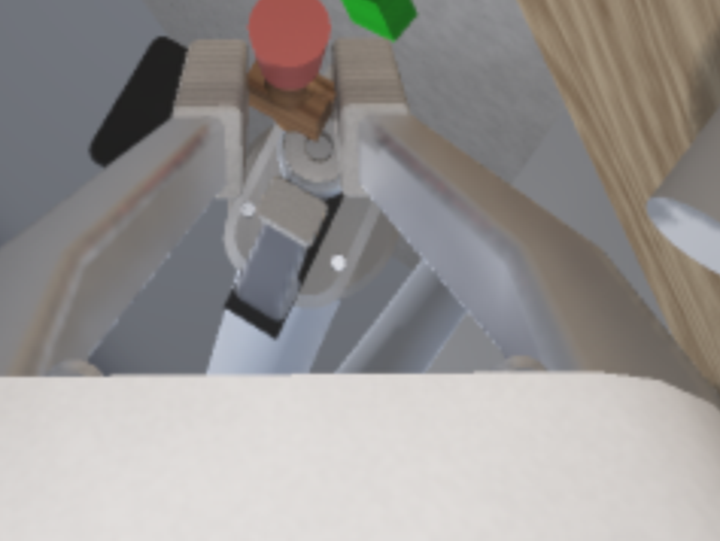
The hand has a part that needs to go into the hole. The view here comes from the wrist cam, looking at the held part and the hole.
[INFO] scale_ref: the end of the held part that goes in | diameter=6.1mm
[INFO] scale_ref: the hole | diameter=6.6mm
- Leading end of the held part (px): (290, 115)
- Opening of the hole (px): (318, 145)
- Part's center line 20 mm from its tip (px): (290, 84)
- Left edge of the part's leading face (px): (274, 116)
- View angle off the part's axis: 15 degrees
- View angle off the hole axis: 8 degrees

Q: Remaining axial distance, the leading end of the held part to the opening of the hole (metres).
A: Unclear from nearly end-on: probably 0.0340 to 0.0580 m. A side view would settle it.
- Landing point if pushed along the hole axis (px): (293, 153)

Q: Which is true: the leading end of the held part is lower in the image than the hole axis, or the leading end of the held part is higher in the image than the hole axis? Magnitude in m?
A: Lower, 0.0019 m

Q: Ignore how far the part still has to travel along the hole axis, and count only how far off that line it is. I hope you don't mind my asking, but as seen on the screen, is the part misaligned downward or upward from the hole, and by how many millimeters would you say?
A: Downward, 1.9 mm

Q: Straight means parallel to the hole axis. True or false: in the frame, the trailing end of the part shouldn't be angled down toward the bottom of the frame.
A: False

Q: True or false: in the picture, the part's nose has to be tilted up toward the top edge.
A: True

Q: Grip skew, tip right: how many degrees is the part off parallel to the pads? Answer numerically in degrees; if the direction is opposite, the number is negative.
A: 0

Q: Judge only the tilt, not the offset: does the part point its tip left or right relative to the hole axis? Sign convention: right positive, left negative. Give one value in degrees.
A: -1

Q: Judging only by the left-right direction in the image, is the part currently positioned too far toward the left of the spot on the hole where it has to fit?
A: Yes

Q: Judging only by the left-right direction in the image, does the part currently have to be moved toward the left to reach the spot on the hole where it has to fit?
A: No
